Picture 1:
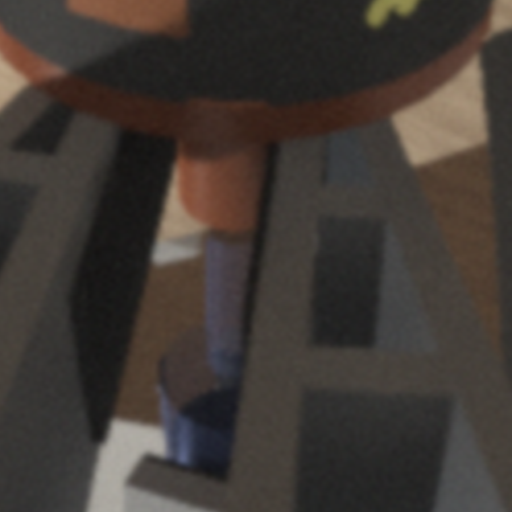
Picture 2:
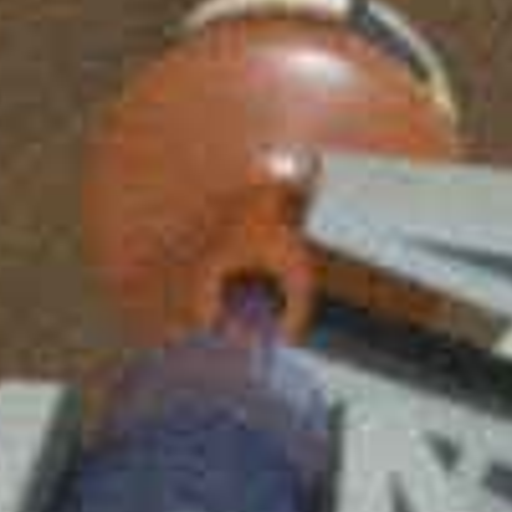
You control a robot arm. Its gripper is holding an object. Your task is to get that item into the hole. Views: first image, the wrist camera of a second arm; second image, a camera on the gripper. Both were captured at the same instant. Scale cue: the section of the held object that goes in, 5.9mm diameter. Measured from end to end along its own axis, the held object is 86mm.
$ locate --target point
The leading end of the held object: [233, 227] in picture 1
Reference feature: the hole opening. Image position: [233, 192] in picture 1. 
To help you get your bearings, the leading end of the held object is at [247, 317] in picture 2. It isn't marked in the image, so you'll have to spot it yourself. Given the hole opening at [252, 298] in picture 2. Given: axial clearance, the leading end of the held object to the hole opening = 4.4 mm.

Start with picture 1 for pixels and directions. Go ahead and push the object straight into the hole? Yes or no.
Yes. It's lined up and straight, so guide it straight in.
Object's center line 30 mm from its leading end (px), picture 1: [235, 415]
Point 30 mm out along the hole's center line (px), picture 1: [235, 392]
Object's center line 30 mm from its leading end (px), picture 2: [205, 482]
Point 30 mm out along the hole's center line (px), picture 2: [213, 453]
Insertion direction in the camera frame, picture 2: [-0.02, -0.22, 0.98]
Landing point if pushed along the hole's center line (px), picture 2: [252, 298]
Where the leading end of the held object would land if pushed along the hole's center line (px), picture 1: [233, 192]
